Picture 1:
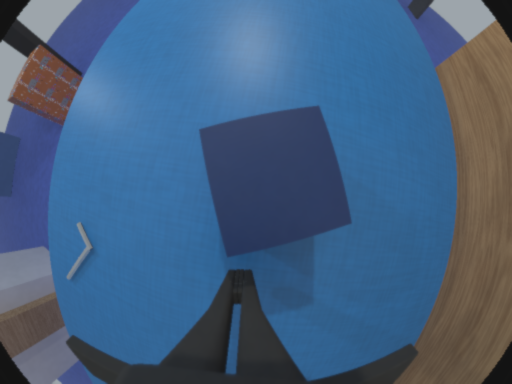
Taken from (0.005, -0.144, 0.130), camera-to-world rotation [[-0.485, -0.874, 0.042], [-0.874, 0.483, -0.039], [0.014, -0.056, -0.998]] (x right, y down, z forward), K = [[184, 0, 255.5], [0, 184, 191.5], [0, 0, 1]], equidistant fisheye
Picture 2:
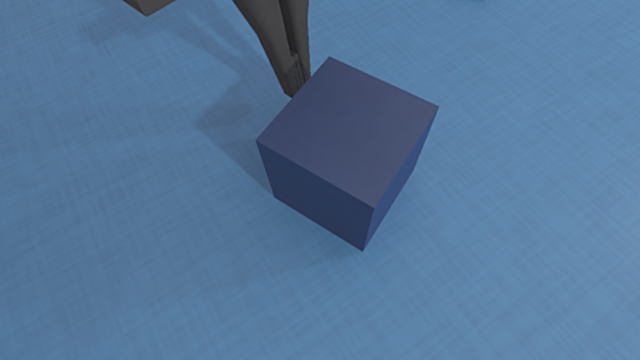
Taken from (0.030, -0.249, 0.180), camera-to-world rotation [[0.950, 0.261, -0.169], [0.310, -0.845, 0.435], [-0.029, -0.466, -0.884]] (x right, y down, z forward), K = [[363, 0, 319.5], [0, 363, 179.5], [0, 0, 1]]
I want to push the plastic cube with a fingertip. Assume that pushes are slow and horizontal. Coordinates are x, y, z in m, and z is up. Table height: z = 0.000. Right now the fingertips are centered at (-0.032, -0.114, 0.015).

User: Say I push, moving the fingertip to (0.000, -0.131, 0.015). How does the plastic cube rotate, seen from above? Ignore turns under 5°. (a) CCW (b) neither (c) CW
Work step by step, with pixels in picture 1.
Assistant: The push goes from (240, 274) to (239, 220).
In picture 1, it goes mostly up.
The center of mass is at (271, 182).
The push's line passes left of the center of mass.
Pushing up, left of the center of mass, turns it clockwise.
Answer: c

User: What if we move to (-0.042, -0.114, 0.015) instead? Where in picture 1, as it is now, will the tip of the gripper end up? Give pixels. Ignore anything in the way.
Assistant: (247, 285)

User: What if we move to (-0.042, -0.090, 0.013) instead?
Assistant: (218, 297)

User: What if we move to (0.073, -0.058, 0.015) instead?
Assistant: (114, 178)
